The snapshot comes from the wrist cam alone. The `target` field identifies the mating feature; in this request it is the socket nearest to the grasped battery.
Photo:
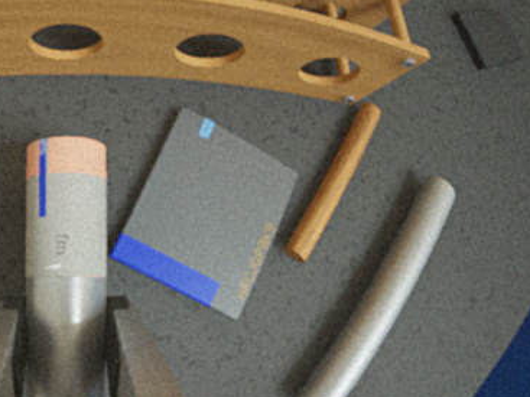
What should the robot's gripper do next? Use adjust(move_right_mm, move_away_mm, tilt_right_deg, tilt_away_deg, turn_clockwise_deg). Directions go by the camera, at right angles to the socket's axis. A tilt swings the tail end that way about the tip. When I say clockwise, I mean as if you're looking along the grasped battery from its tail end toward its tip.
adjust(0.0, 0.1, 0, 0, 0)

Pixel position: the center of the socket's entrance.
x=66, y=42

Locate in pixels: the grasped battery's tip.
x=66, y=147

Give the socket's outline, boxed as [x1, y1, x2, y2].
[29, 23, 103, 59]

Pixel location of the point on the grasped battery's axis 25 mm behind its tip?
x=66, y=239

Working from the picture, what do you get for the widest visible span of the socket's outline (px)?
74

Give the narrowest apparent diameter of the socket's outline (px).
36

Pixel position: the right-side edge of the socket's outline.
x=103, y=43

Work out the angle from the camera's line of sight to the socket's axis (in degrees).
60

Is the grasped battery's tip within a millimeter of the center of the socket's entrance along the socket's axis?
No

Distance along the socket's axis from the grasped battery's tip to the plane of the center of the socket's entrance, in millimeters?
33.1 mm

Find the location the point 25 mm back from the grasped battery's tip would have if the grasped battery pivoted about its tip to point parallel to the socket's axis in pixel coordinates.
x=66, y=239

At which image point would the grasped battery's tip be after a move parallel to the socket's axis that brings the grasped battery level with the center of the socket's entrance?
x=66, y=42
